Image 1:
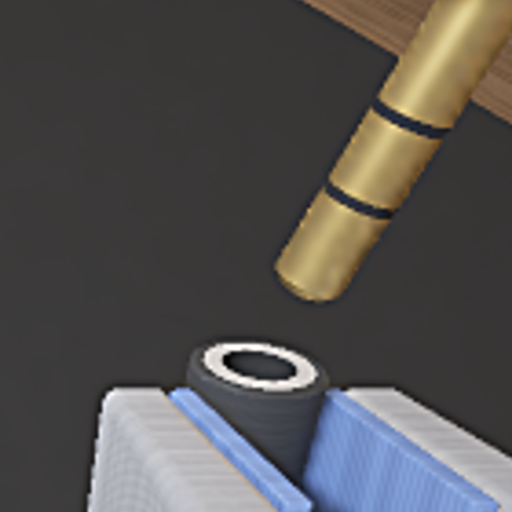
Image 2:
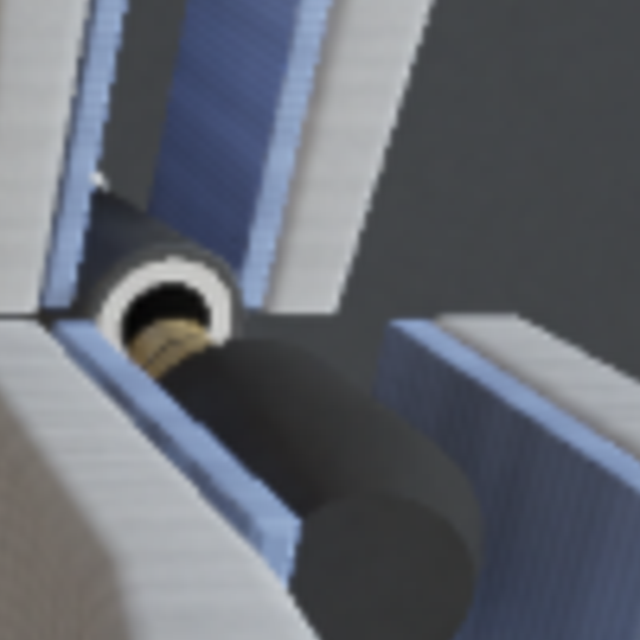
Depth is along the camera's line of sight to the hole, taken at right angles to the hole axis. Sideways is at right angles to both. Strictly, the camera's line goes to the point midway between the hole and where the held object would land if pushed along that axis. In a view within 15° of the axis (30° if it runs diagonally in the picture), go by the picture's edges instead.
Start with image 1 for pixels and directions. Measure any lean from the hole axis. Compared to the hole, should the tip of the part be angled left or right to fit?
Right.

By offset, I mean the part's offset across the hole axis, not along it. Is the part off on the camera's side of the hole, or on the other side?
the other side

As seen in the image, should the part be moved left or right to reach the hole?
Left

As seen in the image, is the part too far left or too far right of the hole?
Too far right

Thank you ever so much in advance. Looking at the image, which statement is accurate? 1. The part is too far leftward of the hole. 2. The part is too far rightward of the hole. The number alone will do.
2
